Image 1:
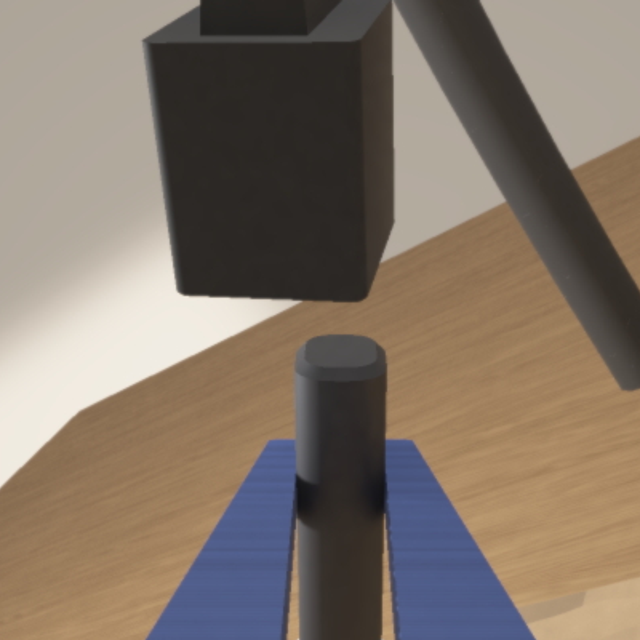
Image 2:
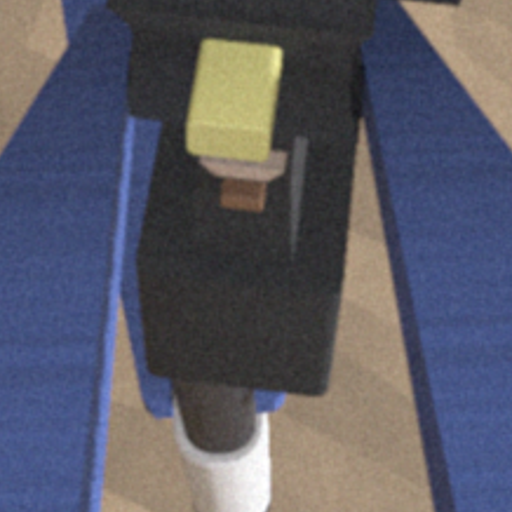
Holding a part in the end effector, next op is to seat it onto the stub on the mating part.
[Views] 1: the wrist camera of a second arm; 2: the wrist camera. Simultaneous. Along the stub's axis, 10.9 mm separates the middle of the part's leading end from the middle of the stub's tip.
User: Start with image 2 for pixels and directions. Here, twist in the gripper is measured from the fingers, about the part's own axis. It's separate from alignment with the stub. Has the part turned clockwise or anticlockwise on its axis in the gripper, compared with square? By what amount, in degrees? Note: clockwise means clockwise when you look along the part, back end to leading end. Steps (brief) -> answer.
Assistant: Across its leading end, its midline runs from (161, 277) to (337, 299)
Square in the fingers, that would run from (160, 291) to (337, 286)
So it's rolled about 10° clockwise
Answer: 10° clockwise
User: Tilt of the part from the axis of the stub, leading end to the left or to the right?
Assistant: left
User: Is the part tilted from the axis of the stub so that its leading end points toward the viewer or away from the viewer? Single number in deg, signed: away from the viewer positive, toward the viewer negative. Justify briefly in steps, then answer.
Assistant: If it were straight, the part would be seen about 17° from end-on
It's seen about 26° from end-on
Its back end leans 26 - 17 = 9° away from the viewer, so its leading end points toward the viewer
Answer: -9
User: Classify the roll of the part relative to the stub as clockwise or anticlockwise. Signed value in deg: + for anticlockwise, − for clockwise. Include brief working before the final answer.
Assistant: Across its leading end, its midline runs from (161, 277) to (337, 299)
Matched to the stub, that would run from (160, 291) to (337, 285)
So it's rolled about 10° clockwise
Answer: -10
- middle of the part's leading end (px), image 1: (292, 255)
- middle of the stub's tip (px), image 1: (340, 350)
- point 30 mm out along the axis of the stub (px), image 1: (340, 68)
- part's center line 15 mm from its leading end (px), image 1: (283, 115)
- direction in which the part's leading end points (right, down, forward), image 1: [0.04, 0.84, 0.53]
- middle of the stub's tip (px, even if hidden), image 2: (206, 321)
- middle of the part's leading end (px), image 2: (249, 288)
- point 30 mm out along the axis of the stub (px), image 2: (193, 237)
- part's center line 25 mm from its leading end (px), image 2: (252, 173)
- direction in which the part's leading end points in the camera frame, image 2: [-0.01, 0.61, 0.79]
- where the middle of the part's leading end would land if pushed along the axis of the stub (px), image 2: (250, 316)
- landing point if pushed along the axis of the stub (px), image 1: (294, 351)
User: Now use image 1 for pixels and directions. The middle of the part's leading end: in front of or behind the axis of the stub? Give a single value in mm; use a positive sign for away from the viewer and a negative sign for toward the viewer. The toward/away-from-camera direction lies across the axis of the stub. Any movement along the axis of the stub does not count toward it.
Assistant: -0.2
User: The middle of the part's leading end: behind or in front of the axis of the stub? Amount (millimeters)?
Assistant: 0.2 mm in front
